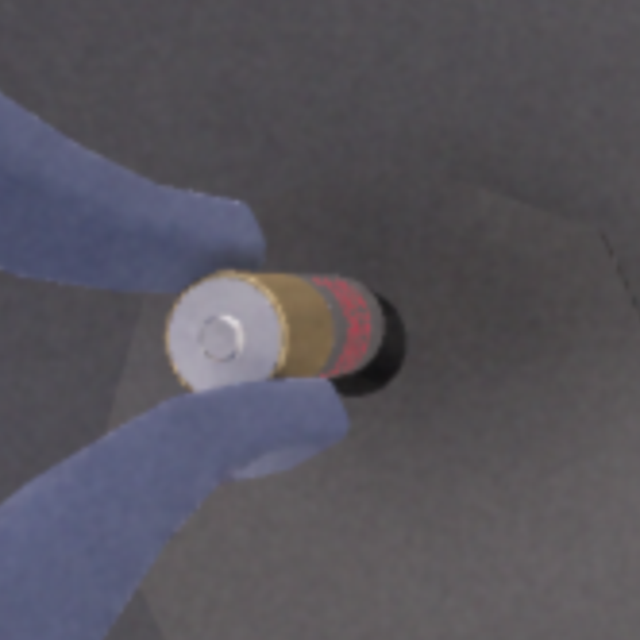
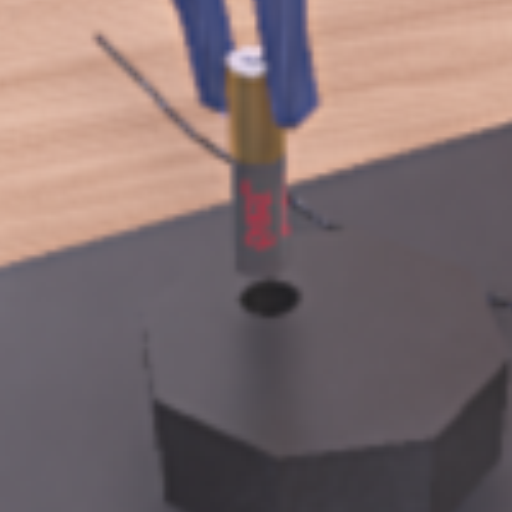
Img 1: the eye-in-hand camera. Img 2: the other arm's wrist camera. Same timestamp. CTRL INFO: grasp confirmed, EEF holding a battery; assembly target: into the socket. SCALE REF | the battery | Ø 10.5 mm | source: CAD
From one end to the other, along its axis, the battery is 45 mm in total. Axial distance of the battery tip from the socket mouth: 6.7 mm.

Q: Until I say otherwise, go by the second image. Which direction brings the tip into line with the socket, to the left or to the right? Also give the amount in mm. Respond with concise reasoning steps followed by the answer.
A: Tip at [261, 265], socket at [269, 298]
Gap along the axis ≈ 6.7 mm
Pushed straight in, it lands at [262, 293]
Its miss has a component of 6.9 px to the left
Scale that way ≈ 5.08 px/mm
Offset = 6.9 / 5.08 = 1.4 mm
=> right, 1.4 mm
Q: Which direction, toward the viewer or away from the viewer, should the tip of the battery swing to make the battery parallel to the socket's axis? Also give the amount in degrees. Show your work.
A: Tip at [261, 265]
30 mm back along its center line: [257, 130]
If it were straight, that would be at [257, 130]
The difference has a component of 0.0 px toward the viewer
At about 2.83 px/mm, that's 0.0 / 2.83 = 0.0 mm
Its tail end leans asin(0.0 / 30) = 0° that way
=> 0°
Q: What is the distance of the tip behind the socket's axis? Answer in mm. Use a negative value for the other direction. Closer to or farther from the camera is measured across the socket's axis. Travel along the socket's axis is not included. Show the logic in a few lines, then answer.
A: Tip at [261, 265], socket at [269, 298]
Gap along the axis ≈ 6.7 mm
Pushed straight in, it lands at [262, 293]
Its miss has a component of 4.8 px away from the viewer
Scale that way ≈ 3.03 px/mm
Offset = 4.8 / 3.03 = 1.6 mm
=> 1.6
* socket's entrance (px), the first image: [353, 342]
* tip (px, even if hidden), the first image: [337, 325]
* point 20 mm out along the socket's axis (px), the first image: [314, 349]
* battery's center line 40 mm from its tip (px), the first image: [237, 336]
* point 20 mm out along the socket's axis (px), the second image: [267, 212]
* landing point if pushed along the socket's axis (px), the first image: [349, 324]
